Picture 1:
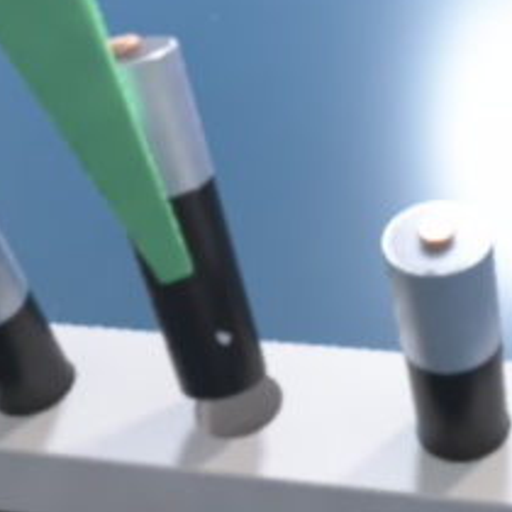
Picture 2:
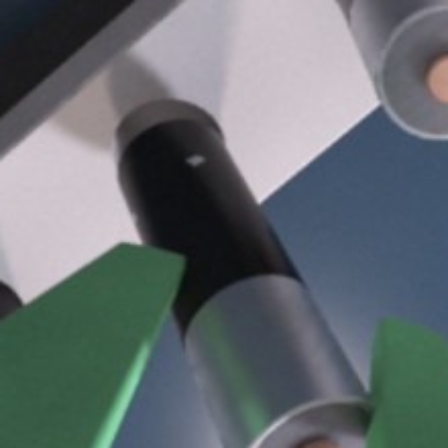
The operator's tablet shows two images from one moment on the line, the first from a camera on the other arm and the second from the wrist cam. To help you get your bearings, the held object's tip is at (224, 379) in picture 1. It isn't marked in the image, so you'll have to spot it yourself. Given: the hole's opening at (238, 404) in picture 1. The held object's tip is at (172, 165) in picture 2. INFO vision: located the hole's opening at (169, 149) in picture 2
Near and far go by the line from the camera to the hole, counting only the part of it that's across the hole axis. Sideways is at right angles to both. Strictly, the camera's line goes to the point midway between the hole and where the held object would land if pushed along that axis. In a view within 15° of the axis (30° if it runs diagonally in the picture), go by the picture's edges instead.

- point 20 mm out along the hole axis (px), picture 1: (204, 313)
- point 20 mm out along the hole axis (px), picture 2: (165, 224)
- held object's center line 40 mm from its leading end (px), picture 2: (277, 381)
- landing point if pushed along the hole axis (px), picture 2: (173, 145)
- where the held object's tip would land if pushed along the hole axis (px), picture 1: (233, 404)

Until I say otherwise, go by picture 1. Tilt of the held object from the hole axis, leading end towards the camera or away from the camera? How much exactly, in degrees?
towards, 17 deg

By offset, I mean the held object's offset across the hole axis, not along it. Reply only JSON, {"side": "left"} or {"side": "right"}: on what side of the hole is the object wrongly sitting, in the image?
{"side": "left"}

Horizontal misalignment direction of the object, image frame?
left
